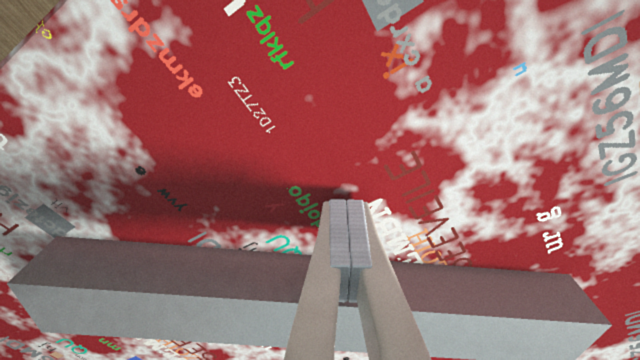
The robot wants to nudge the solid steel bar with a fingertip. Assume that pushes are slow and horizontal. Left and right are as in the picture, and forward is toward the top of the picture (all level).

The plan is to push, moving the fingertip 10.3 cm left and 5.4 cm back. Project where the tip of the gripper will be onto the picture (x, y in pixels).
(150, 294)

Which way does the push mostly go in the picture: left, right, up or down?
left

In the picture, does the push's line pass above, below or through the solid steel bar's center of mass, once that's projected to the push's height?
Above it

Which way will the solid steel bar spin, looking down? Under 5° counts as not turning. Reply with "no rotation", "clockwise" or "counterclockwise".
counterclockwise
